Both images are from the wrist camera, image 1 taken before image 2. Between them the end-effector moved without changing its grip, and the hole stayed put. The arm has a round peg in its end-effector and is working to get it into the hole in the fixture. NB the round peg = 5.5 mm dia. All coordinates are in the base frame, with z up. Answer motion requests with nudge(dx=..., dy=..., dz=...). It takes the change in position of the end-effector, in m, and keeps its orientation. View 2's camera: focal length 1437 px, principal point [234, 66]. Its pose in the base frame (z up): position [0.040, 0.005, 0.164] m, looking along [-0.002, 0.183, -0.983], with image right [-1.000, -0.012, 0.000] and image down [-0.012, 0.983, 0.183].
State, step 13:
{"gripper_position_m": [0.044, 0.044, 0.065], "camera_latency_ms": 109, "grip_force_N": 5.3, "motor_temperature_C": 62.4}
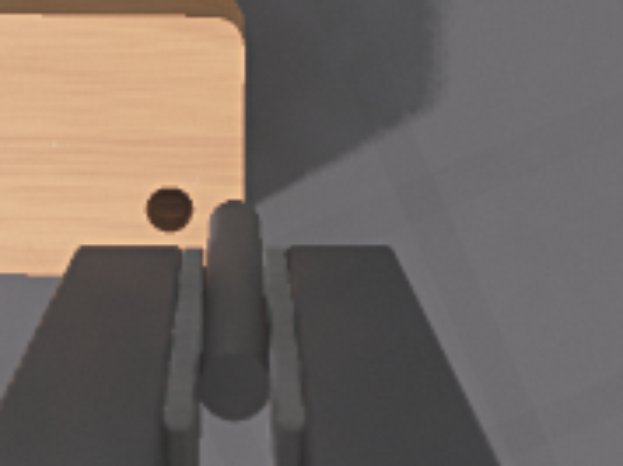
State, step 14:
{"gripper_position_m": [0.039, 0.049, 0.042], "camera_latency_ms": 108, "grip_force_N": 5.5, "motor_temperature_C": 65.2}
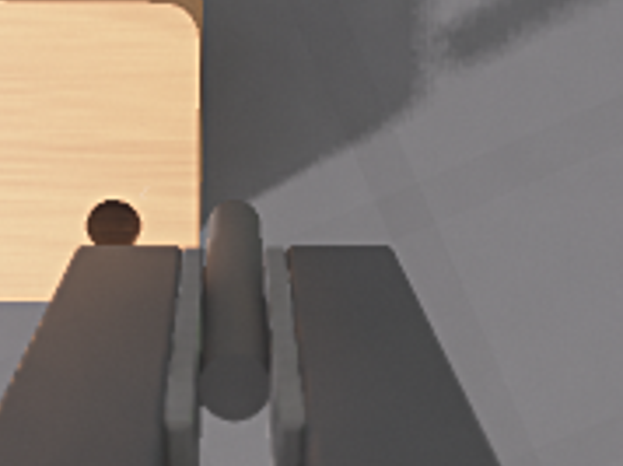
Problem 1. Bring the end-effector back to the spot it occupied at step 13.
nudge(dx=0.005, dy=-0.005, dz=0.023)
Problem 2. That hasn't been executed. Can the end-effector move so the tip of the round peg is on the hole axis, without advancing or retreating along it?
nudge(dx=0.013, dy=0.000, dz=0.000)
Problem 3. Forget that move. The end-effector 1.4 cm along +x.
nudge(dx=0.014, dy=0.000, dz=0.000)
